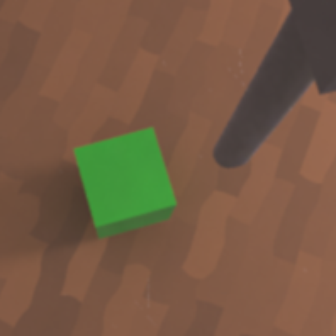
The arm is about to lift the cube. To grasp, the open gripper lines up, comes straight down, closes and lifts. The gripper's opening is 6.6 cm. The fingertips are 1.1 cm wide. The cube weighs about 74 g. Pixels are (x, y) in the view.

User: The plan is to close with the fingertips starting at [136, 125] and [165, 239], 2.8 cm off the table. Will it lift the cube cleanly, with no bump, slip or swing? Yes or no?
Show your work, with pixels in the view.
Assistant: Way in: clear.
The fingers overlap it by 1.5 cm from their tips.
Width at the pads: 4.2 cm
Once gripped, the pads press on it head-on.
Weight: about 74 g
Center of mass: [124, 186], 1.5 cm horizontally from the middle of where it's gripped
The pads can hold that.
Answer: Yes
